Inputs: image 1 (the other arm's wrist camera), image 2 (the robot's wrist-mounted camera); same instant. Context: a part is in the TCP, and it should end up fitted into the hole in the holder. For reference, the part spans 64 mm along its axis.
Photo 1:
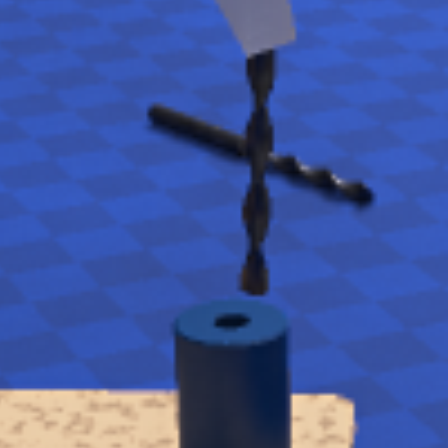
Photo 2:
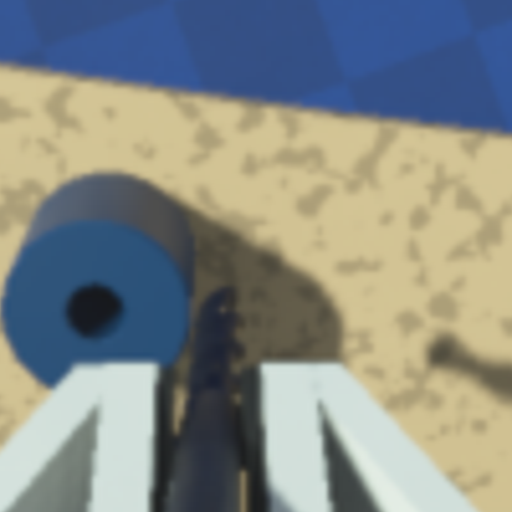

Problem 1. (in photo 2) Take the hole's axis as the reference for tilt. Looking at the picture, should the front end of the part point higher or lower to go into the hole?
higher
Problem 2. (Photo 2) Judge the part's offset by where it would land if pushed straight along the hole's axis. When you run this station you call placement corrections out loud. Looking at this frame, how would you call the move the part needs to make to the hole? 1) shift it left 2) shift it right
1
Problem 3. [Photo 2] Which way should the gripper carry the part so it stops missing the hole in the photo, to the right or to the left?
It should carry it to the left.
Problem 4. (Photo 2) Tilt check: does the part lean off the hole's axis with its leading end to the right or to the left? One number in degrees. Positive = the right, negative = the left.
1
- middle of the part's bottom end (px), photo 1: (253, 292)
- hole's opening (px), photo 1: (230, 320)
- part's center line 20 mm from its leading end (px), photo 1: (258, 145)
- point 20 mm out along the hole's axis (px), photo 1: (225, 182)
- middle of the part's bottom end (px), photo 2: (222, 306)
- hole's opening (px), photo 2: (95, 313)
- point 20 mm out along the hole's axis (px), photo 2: (78, 383)
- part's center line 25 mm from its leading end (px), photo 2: (215, 381)
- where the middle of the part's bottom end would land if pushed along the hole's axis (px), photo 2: (223, 280)
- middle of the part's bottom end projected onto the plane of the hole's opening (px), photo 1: (255, 351)
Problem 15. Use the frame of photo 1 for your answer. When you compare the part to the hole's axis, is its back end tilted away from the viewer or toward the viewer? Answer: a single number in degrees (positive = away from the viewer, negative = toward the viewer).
1
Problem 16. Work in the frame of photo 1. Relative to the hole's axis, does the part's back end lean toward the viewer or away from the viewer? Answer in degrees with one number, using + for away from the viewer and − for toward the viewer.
1
